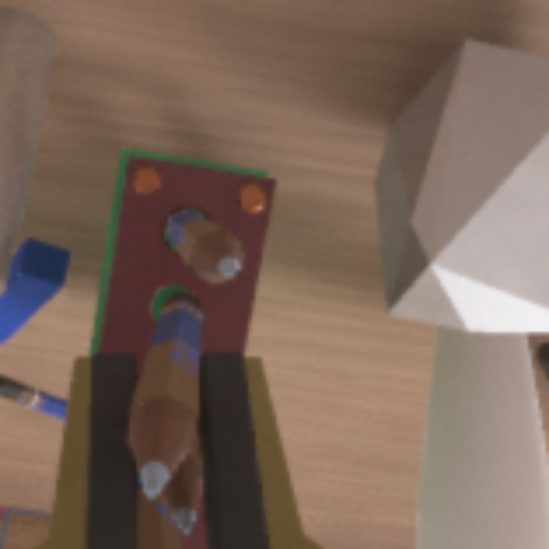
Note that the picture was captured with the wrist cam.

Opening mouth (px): (174, 308)
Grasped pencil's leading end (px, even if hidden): (182, 311)
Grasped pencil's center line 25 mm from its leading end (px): (179, 328)
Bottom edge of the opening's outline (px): (174, 331)
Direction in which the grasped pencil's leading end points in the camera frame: [0.07, -0.16, 0.99]
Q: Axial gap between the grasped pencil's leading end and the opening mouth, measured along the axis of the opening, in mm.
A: Can't tell exactly when looking along the axis: roughly 0 to 21 mm. A look from the side would settle it.
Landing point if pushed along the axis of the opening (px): (179, 306)
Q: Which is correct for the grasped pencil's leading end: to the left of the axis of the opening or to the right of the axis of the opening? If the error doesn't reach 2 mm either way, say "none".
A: none
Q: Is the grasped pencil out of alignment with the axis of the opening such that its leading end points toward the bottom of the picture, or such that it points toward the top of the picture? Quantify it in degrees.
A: 0.2 degrees down
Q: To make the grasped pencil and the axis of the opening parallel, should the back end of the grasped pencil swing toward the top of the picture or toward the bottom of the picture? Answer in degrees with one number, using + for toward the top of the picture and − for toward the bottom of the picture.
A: -0.2
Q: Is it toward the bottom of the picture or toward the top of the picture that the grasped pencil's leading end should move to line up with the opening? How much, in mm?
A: 1 mm down
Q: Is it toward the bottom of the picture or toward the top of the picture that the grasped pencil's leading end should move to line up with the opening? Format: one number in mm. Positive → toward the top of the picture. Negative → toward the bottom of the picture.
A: -1
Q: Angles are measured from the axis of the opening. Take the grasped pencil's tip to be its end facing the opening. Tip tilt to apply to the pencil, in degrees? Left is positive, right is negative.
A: +4.8°
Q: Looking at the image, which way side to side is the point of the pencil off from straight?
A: Right
